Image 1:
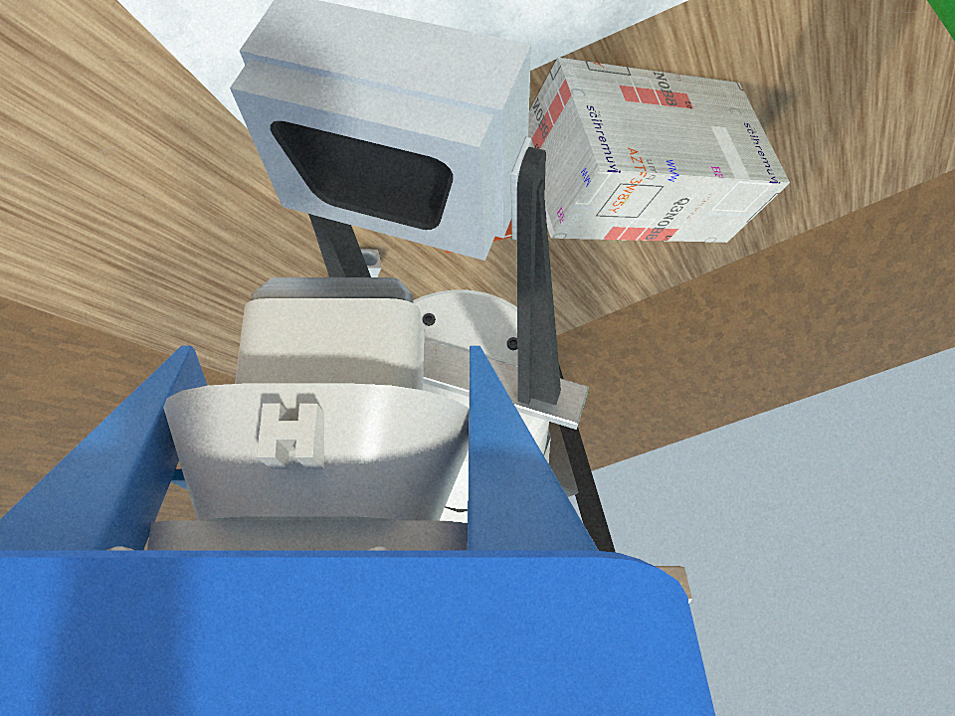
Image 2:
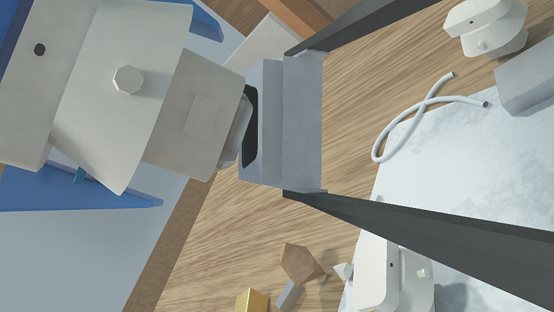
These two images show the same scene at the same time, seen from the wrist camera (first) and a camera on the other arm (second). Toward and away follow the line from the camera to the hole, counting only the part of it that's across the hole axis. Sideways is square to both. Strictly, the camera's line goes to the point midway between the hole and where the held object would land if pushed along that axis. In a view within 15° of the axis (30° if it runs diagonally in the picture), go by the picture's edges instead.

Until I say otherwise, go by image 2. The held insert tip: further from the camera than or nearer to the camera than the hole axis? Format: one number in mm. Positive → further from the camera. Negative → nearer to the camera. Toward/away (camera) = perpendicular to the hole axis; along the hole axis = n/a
-25.3
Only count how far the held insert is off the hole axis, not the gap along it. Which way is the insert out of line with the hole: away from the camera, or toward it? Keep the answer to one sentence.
It is out of line toward the camera.
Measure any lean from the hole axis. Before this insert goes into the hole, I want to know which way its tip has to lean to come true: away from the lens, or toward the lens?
Toward the lens
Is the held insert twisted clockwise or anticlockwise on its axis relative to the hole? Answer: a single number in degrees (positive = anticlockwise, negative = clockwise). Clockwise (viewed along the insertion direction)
-3
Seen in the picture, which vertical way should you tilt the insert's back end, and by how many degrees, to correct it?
Down, 19°
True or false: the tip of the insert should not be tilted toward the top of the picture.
False
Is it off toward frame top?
No
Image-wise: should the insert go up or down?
Up
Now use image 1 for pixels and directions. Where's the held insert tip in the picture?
(340, 294)
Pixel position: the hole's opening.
(367, 181)
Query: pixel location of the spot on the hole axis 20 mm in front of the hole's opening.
(323, 264)
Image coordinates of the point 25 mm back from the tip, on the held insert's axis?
(332, 405)
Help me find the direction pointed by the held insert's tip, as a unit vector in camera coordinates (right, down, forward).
[0.00, -0.94, 0.35]
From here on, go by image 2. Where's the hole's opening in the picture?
(249, 125)
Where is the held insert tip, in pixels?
(235, 135)
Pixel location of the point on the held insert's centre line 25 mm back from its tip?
(164, 107)
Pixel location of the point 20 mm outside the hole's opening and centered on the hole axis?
(200, 123)
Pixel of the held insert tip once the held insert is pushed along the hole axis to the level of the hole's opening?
(270, 136)
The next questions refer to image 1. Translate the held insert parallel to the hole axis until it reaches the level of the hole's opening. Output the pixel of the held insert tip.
(362, 249)
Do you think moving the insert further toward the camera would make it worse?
No
